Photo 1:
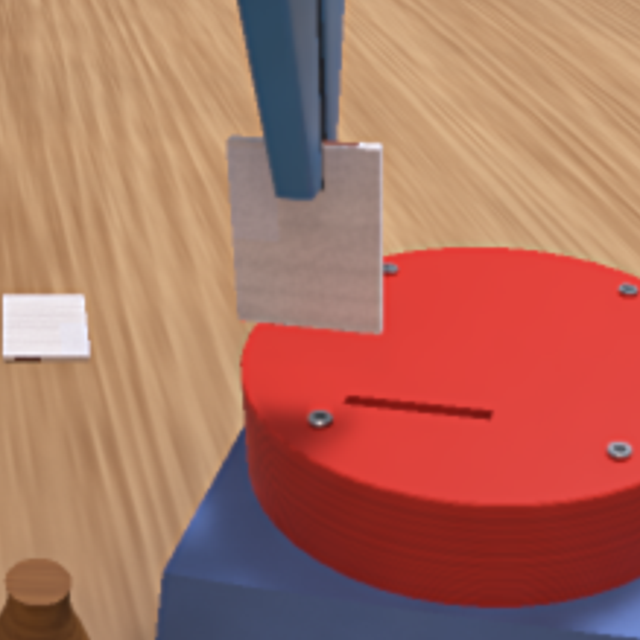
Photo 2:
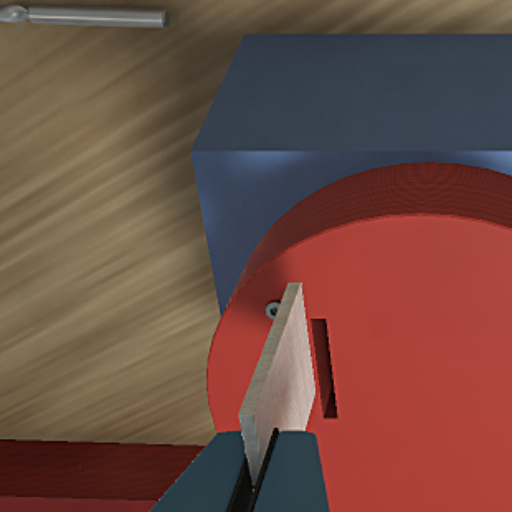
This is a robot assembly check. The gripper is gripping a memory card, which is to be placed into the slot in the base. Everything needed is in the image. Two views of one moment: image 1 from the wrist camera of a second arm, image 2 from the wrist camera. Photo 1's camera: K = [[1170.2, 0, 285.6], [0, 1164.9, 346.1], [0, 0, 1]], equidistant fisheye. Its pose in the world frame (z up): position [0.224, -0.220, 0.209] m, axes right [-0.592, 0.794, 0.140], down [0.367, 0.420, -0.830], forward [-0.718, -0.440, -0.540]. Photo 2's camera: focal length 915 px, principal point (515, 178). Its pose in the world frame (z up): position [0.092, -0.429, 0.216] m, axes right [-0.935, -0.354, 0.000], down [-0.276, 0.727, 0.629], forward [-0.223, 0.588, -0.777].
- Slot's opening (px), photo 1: (417, 407)
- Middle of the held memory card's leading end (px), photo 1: (309, 325)
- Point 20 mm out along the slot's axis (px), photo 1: (419, 301)
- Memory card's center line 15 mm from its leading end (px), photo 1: (306, 242)
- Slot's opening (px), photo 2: (324, 370)
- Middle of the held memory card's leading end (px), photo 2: (302, 338)
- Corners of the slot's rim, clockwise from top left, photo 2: (310, 318), (326, 318), (337, 418), (323, 418)
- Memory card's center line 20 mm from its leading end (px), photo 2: (276, 419)
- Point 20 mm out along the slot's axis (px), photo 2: (303, 443)
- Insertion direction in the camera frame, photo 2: [0.00, -0.46, 0.89]
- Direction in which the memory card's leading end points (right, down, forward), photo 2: [0.00, -0.47, 0.88]
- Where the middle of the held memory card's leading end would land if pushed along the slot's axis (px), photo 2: (317, 293)
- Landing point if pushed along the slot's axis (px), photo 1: (312, 394)
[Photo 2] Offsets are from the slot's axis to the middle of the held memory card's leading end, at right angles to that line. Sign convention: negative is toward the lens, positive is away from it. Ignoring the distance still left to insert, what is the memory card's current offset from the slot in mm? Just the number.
-17
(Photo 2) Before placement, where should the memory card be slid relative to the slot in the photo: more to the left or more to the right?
It should be slid more to the right.
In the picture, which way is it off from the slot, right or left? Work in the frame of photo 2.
left
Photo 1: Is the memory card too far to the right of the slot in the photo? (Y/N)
N
